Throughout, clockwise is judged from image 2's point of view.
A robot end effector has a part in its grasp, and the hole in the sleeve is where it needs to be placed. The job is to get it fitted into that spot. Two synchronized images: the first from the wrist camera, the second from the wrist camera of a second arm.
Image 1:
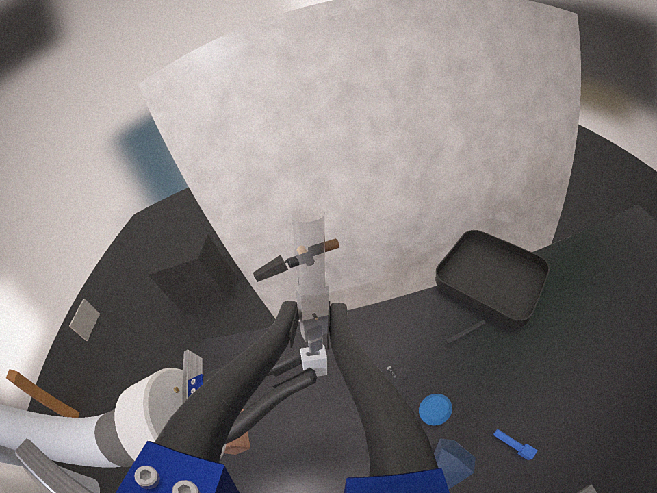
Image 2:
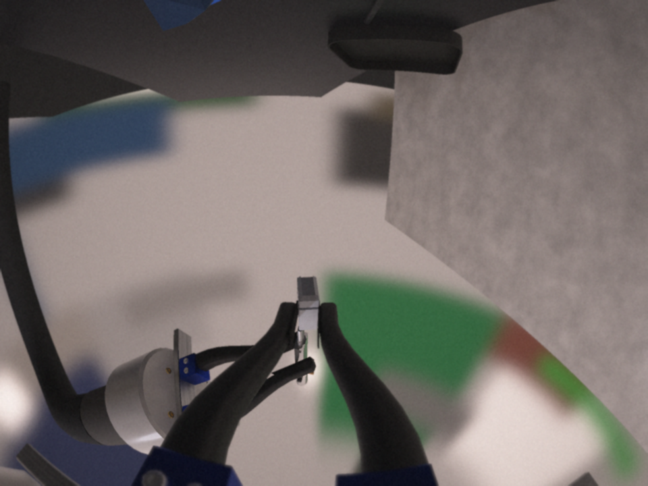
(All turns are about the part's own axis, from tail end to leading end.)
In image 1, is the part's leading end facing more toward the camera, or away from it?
away

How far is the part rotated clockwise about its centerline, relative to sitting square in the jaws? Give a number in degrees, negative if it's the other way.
30

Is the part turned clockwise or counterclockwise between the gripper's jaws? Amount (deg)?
30 deg clockwise
